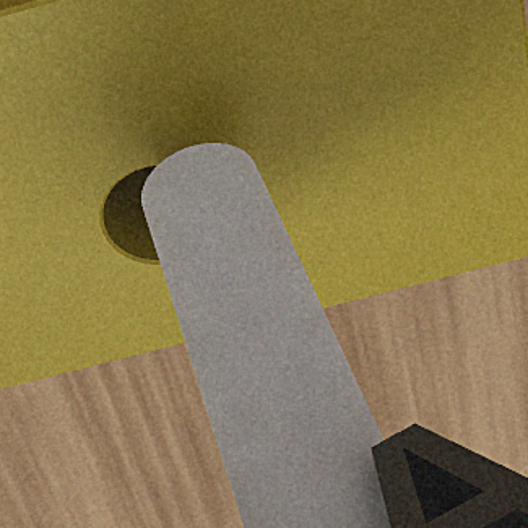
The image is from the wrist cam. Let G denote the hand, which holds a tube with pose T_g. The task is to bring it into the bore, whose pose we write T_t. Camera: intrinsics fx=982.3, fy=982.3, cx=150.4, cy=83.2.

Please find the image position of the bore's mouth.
(160, 215)
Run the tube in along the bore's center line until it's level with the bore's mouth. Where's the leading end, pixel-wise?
(194, 154)
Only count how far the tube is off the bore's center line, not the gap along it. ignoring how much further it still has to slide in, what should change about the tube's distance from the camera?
make it farther
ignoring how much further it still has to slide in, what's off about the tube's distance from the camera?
it's too close
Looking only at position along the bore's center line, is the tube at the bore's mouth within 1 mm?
No
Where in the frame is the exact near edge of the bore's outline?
(153, 167)
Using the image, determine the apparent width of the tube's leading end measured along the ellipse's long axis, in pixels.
120 px
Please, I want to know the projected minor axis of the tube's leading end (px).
83 px
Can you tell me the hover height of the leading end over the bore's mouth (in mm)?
8.4 mm
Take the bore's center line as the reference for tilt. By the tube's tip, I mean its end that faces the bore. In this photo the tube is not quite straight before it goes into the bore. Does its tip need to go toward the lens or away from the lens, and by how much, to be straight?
Away from the lens, 11°
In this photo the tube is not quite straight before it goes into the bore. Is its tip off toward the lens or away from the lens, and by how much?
Toward the lens, 11°
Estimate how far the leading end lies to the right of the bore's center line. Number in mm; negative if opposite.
5.7
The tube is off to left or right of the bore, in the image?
Right
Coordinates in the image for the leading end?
(200, 189)
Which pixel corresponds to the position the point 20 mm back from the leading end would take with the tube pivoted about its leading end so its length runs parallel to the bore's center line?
(218, 291)
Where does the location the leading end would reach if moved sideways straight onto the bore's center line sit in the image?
(164, 252)
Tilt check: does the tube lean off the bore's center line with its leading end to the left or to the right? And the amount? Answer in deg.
Left, 9°
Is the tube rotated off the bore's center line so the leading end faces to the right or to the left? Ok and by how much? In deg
Left, 9°
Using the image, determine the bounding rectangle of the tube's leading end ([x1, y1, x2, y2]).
[141, 143, 257, 232]
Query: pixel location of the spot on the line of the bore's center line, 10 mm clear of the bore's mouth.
(165, 260)
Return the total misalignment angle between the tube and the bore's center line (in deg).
14°
